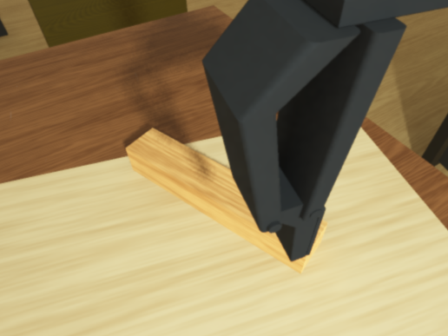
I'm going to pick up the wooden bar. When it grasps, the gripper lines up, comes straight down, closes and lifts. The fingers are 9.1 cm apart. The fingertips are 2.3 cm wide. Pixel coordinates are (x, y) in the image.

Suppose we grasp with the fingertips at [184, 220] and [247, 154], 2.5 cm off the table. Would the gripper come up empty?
No
